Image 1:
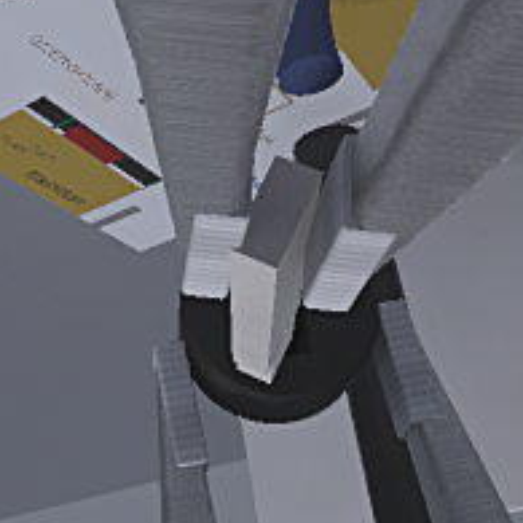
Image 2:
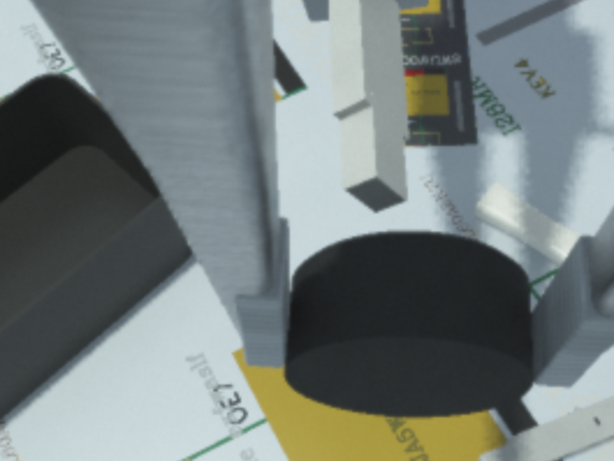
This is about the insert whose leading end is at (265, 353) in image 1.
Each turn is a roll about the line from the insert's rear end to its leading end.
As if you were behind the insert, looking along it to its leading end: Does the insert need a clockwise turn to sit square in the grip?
no
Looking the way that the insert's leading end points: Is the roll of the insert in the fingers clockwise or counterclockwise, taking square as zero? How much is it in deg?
clockwise, 20°
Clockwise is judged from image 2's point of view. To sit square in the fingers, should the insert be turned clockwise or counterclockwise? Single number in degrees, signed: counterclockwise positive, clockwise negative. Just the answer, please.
-20
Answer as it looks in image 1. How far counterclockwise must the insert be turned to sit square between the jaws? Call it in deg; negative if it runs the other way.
20
